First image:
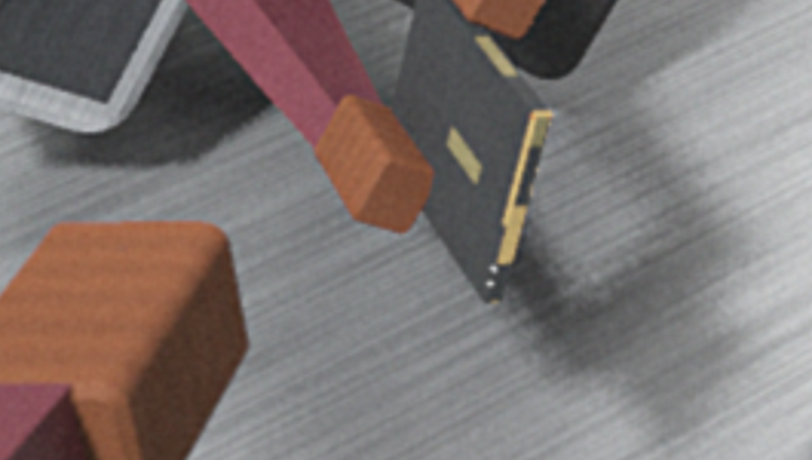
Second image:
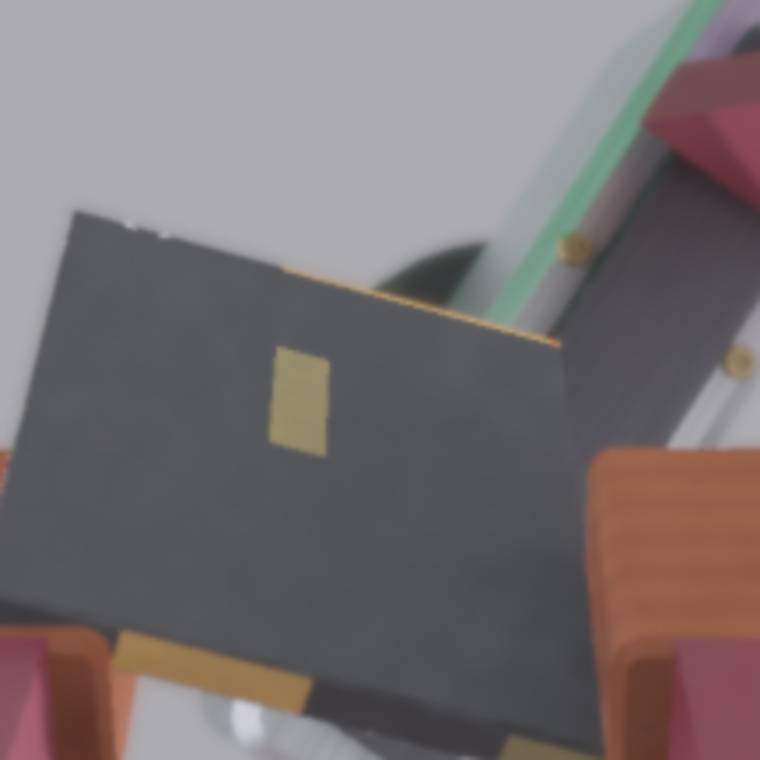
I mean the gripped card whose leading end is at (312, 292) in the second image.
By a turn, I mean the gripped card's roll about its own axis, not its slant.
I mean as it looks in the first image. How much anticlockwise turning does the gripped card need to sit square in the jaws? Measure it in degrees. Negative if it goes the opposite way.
-18
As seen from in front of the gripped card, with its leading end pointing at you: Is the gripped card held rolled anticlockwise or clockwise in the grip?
Anticlockwise
